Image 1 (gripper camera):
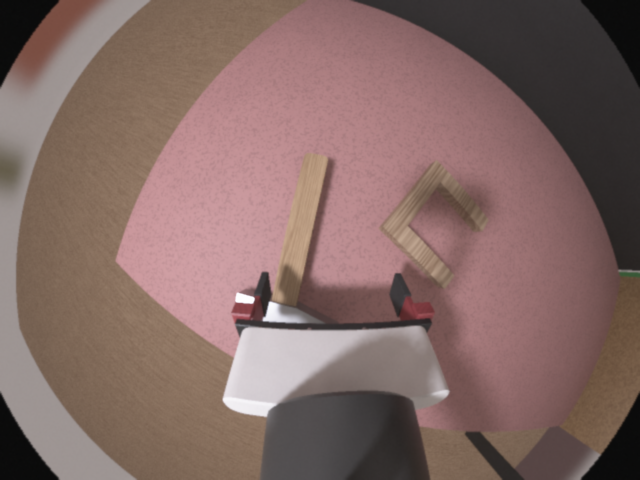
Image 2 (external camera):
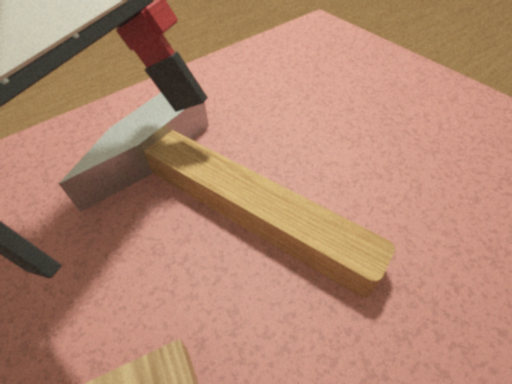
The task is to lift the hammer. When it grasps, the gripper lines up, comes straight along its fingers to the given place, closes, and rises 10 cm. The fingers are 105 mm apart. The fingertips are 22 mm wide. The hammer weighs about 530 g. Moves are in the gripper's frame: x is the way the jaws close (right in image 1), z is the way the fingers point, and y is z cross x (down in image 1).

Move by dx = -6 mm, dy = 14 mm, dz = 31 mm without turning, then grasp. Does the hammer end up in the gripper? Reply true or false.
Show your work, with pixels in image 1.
Open fingertips: (271, 274) and (375, 276)
Their height above the table: 14 mm
Way in: clear.
The fingers overlap it by 14 mm from their tips.
Width at the pads: 46 mm
Once gripped, the pads press on it head-on.
Weight: about 530 g
Center of mass: (280, 306)
The pads can hold that.
Answer: true
